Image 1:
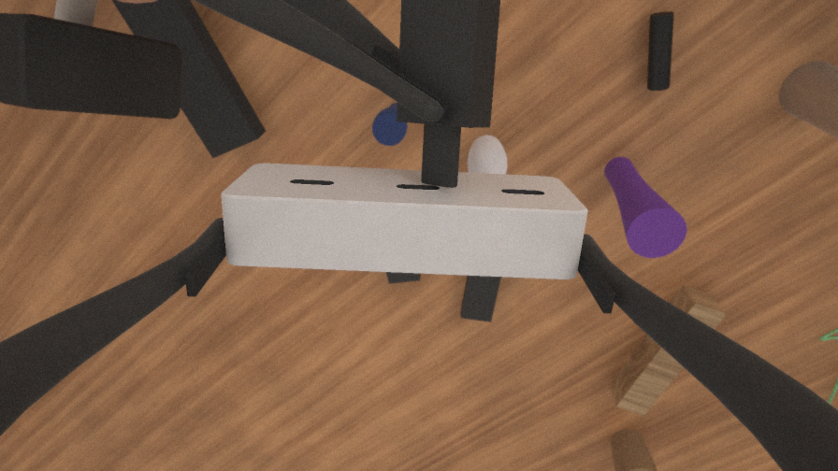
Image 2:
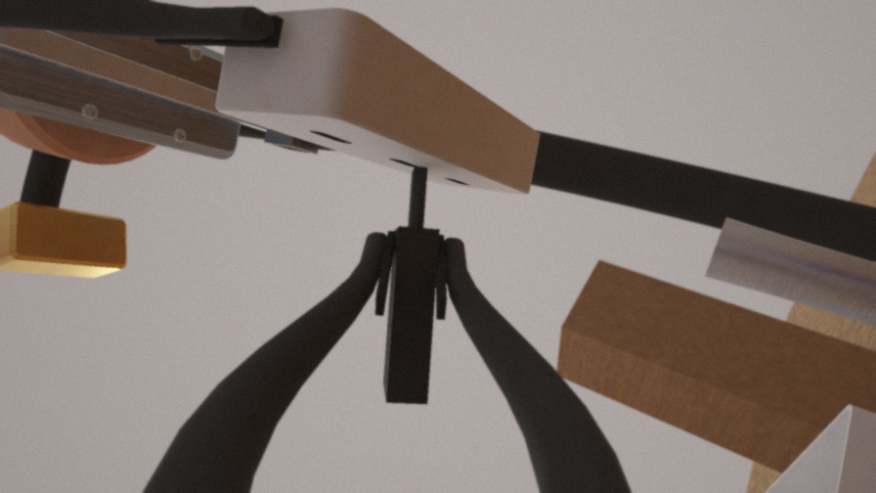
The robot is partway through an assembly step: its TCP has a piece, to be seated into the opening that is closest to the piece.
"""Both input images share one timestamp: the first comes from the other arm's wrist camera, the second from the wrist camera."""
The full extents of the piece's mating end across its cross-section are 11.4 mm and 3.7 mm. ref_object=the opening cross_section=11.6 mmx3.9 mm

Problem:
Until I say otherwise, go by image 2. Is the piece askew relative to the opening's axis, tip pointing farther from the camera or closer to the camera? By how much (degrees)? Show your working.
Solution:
Tip at [419, 170]
50 mm back along its center line: [406, 355]
If it were straight, that would be at [387, 351]
The difference has a component of 2.8 px closer to the camera
At about 0.82 px/mm, that's 2.8 / 0.82 = 3.4 mm
Its back end leans asin(3.4 / 50) = 4° that way, so its tip points farther from the camera
Answer: 4° farther
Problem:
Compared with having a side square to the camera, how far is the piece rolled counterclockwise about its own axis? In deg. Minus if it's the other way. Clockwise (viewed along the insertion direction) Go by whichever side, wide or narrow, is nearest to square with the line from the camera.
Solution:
-5
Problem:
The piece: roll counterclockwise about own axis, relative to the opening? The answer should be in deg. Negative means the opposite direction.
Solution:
-38
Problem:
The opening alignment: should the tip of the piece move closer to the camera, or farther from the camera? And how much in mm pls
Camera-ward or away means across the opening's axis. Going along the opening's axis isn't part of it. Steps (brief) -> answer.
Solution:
Image 2: tip at [419, 170], opening at [405, 163]
Image 1: tip at [438, 184], opening at [418, 187]
Let g be the gap along the axis, d the offset away from image 2's camera, and s the offset to the right in image 2
s ≈ 4.1 mm
In image 2 it looks 1.1 mm out along the axis: 0.99 g + 0.11 d = 1.1
In image 1 it looks 5.7 mm across the axis (right is positive): 0.83 d + 0.55 s = 5.7
Solving: g = 0.6 mm, d = 4.2 mm
Answer: 4.2 mm closer
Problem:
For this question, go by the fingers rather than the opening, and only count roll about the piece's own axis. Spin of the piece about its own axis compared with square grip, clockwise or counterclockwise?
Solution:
Clockwise
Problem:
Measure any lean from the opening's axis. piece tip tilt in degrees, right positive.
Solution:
-6
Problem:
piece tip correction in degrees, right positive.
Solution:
6
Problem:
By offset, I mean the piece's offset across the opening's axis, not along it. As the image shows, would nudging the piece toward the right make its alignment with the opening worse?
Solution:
Yes
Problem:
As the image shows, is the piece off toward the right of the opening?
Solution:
Yes
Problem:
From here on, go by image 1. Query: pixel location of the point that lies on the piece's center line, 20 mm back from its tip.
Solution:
[443, 110]
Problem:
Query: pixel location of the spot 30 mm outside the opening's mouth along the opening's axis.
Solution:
[423, 73]
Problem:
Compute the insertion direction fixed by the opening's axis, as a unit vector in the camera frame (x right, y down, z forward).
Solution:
[-0.05, 0.93, 0.36]
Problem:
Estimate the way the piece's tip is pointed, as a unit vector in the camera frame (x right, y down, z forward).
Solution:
[-0.05, 0.97, 0.24]
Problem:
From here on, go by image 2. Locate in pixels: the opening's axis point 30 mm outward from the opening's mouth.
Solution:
[385, 275]
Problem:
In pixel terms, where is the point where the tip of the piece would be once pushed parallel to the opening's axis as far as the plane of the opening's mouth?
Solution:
[420, 167]
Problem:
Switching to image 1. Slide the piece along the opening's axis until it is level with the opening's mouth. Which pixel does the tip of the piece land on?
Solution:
[438, 186]
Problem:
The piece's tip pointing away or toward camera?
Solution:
toward
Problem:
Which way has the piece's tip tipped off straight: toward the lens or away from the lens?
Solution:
Toward the lens, by 7°.
